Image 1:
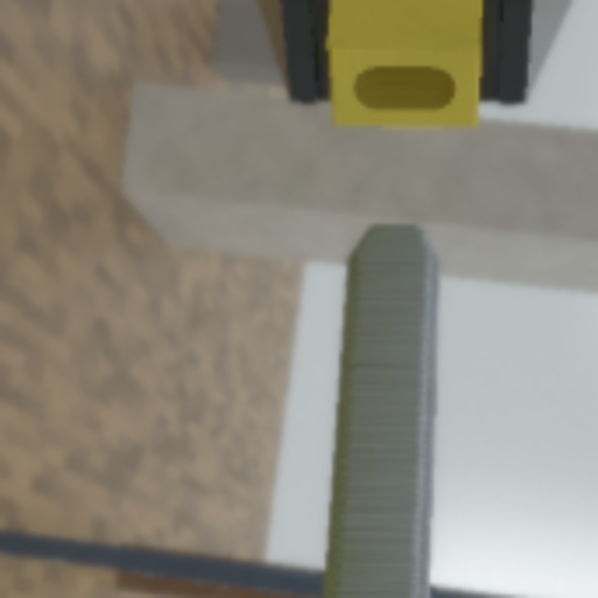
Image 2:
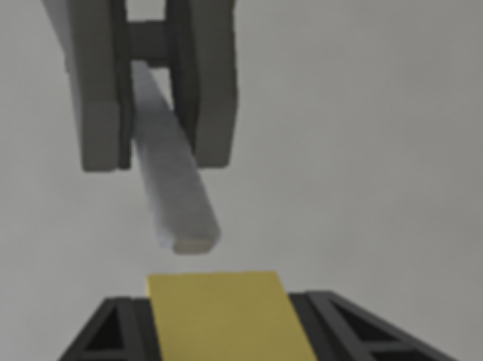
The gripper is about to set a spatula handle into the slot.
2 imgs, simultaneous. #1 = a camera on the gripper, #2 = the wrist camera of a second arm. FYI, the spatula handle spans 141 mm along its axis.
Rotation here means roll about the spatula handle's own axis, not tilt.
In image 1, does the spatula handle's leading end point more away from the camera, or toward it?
away
